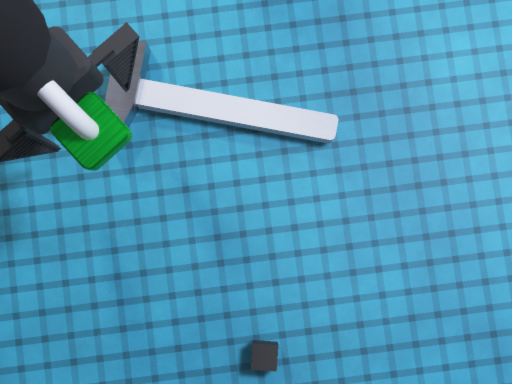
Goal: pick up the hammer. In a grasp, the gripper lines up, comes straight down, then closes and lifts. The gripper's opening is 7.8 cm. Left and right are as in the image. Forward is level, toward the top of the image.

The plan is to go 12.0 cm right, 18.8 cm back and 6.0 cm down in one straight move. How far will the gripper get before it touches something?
All the way
